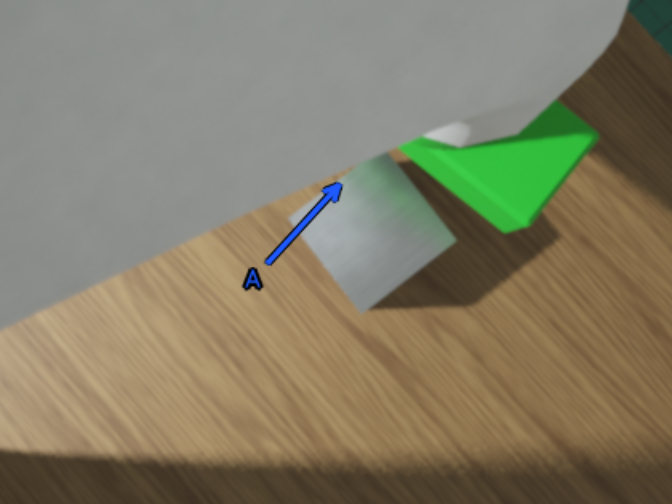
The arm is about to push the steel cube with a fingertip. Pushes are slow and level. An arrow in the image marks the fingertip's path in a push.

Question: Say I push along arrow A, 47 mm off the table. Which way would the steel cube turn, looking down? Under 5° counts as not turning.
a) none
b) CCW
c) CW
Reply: c
